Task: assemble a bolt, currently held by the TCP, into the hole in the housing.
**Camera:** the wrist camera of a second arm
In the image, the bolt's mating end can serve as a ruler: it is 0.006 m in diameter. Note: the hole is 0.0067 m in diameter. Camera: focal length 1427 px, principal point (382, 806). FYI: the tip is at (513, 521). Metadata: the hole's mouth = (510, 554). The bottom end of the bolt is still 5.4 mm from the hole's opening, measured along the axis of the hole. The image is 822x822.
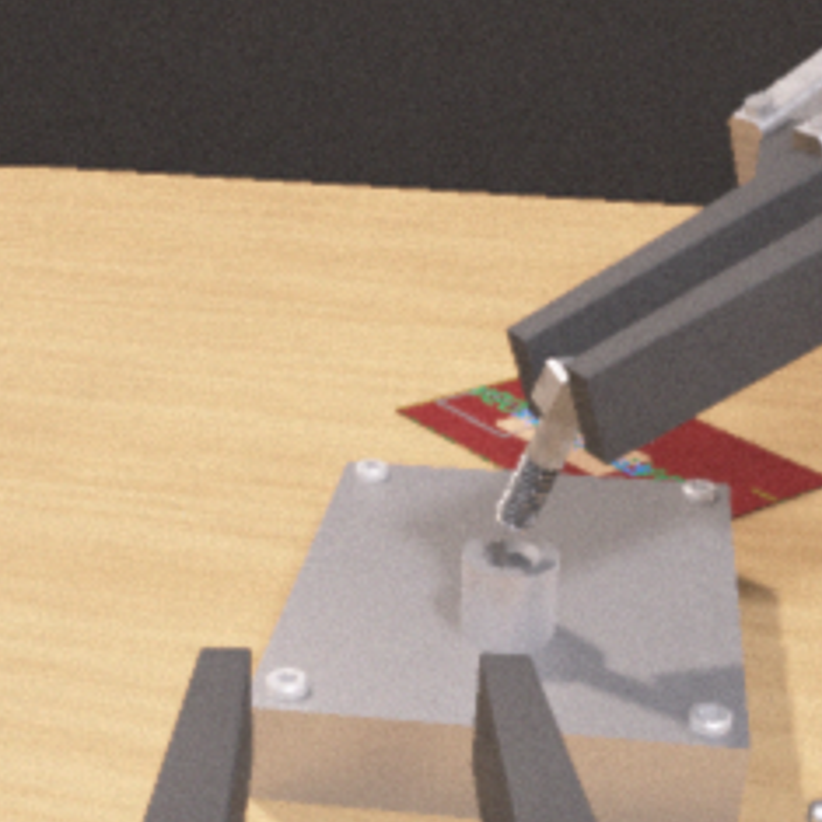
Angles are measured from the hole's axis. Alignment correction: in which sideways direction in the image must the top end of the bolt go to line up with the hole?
Left
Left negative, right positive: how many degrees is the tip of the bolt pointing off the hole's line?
-21°
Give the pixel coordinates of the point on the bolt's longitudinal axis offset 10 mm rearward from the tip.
(541, 463)
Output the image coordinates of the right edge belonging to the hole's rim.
(533, 555)
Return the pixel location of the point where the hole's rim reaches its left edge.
(488, 553)
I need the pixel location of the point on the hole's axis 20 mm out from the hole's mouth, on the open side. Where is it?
(518, 425)
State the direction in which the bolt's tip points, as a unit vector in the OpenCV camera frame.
[-0.35, 0.71, 0.61]
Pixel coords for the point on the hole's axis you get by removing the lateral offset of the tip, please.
(512, 521)
